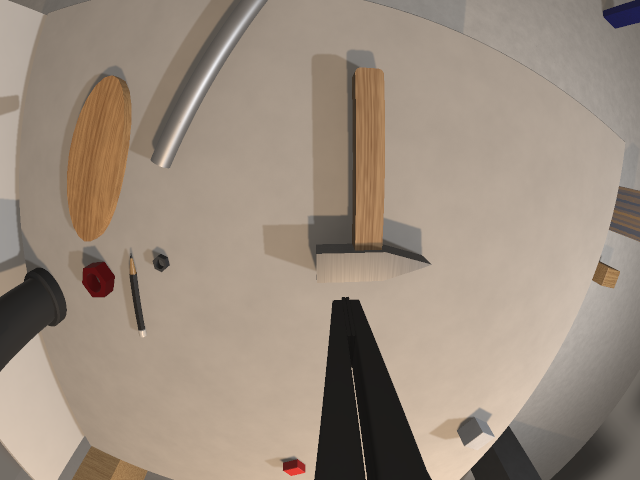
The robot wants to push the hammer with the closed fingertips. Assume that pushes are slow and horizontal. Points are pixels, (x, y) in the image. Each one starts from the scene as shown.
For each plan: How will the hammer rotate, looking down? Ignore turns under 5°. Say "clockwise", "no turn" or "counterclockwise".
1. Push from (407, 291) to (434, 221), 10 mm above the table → counterclockwise
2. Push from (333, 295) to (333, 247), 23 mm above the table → clockwise
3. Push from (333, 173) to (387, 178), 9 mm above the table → clockwise
